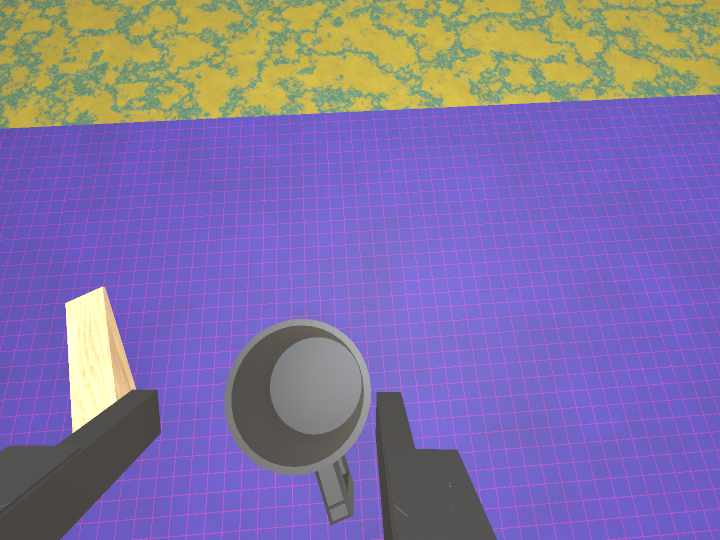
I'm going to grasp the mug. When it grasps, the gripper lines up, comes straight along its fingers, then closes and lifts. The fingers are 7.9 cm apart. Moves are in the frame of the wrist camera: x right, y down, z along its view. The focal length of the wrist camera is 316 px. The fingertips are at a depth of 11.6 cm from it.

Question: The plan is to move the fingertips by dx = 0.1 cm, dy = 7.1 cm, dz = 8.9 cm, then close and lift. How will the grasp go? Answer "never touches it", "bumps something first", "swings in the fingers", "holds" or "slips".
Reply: holds
